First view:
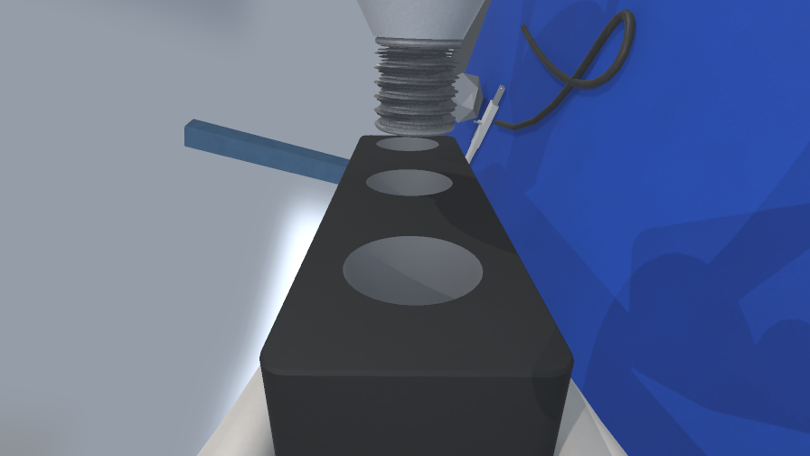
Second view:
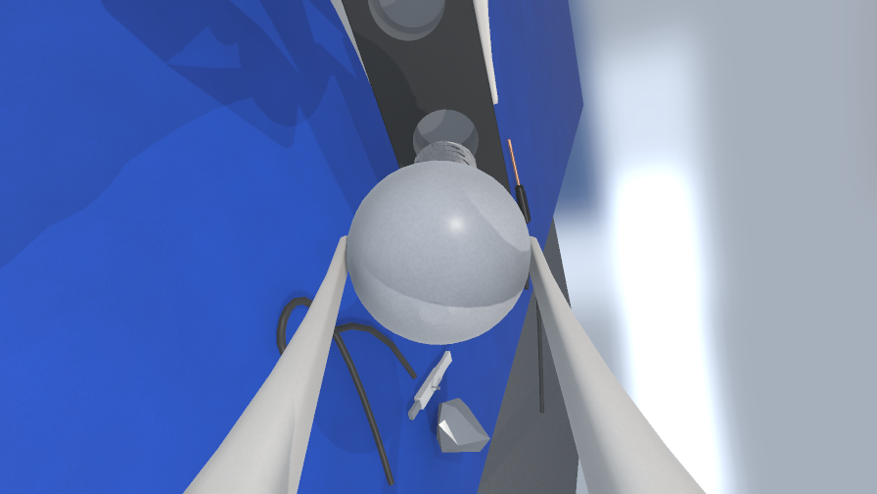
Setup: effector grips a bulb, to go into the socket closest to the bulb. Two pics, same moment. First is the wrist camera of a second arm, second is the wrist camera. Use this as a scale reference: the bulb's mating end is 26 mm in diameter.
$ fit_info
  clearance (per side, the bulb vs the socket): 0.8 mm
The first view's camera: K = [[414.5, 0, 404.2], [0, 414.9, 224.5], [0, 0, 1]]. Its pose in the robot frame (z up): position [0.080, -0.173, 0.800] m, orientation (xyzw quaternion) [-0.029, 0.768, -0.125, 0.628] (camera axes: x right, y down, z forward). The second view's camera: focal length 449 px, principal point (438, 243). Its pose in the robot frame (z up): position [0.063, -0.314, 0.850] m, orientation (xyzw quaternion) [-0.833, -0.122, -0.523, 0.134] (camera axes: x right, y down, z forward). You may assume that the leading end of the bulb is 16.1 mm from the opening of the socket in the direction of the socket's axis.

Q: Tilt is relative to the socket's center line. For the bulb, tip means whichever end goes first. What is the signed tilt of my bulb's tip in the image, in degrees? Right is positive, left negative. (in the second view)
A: 2°
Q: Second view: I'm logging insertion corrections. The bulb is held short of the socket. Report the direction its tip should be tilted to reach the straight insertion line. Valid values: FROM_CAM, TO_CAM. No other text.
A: TO_CAM
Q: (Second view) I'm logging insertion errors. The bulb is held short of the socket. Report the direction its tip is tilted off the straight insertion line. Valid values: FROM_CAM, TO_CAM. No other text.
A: FROM_CAM
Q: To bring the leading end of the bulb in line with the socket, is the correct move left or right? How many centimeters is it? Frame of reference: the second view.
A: Right, 0.02 cm
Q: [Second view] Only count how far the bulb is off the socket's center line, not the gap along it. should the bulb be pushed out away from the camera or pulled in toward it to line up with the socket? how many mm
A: pulled in toward the camera, 5.2 mm
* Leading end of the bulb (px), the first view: (414, 127)
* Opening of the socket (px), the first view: (409, 181)
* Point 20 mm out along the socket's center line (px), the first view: (410, 117)
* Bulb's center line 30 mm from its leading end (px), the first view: (418, 22)
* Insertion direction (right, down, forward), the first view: [-0.01, 0.92, 0.40]
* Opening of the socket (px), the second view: (445, 141)
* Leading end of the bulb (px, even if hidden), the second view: (444, 170)
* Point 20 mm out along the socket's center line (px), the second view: (445, 162)
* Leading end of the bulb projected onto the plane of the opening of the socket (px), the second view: (445, 153)
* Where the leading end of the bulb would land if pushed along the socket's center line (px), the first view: (413, 176)
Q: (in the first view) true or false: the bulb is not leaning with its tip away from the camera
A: false
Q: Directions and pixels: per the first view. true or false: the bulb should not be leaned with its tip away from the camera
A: true
